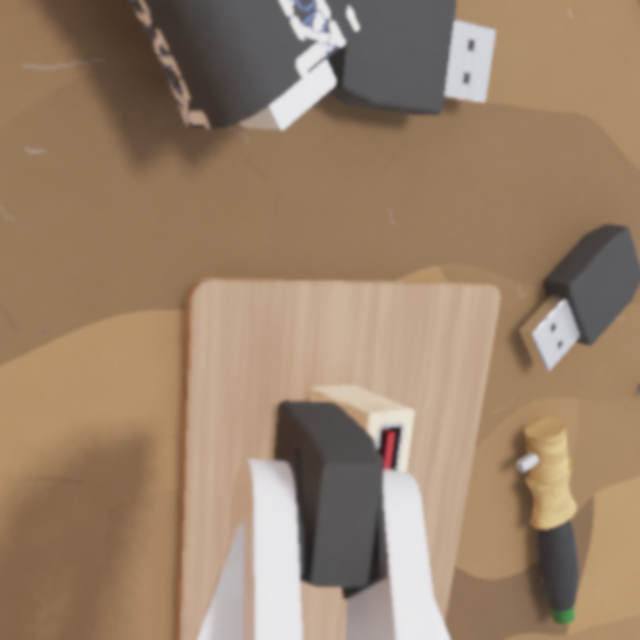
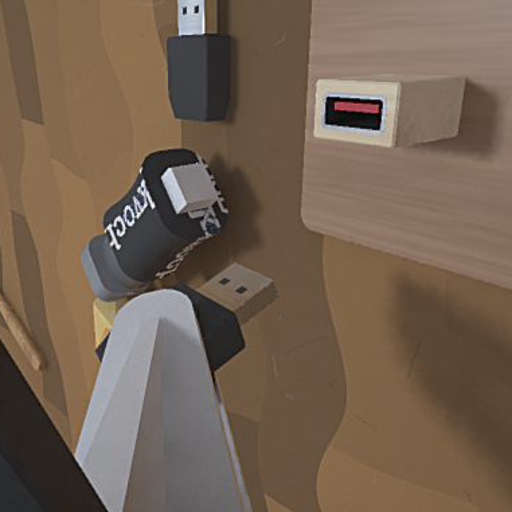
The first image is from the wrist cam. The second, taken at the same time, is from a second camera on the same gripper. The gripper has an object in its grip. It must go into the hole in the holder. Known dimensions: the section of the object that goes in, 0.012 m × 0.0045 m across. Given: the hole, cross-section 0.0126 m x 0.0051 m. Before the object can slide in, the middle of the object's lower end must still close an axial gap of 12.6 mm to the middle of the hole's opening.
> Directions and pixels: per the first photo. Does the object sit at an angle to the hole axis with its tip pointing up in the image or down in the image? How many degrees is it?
Up, 8 degrees
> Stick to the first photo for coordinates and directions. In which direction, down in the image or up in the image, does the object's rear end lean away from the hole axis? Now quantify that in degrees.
Down, 8 degrees
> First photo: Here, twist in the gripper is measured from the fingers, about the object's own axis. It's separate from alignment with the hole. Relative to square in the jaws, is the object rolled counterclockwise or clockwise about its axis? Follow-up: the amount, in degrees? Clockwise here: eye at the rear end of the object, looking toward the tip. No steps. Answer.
Counterclockwise, 3 degrees
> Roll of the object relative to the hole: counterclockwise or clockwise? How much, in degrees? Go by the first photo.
Clockwise, 1 degree
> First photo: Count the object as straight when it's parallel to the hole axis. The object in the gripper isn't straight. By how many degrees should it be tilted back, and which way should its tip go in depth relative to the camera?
19°, tip toward the camera
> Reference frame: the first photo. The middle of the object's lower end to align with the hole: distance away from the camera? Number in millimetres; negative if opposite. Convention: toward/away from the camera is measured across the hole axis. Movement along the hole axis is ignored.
33.0
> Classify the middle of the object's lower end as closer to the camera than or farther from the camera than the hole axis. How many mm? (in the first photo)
Closer, 33.0 mm
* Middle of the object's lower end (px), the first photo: (283, 442)
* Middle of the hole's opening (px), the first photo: (387, 459)
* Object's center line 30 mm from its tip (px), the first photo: (336, 514)
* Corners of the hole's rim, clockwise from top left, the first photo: (380, 427), (402, 425), (393, 489), (372, 492)
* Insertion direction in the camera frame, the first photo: [-0.58, -0.38, 0.72]
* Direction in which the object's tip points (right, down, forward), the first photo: [-0.26, -0.38, 0.88]
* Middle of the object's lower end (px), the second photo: (256, 279)
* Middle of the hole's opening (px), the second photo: (352, 112)
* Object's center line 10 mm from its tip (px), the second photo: (219, 306)
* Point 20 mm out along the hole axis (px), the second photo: (269, 124)
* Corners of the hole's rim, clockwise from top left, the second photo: (326, 96), (383, 99), (380, 130), (324, 124)
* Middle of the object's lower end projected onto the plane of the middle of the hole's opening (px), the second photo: (301, 265)
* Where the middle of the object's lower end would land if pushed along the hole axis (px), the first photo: (241, 419)
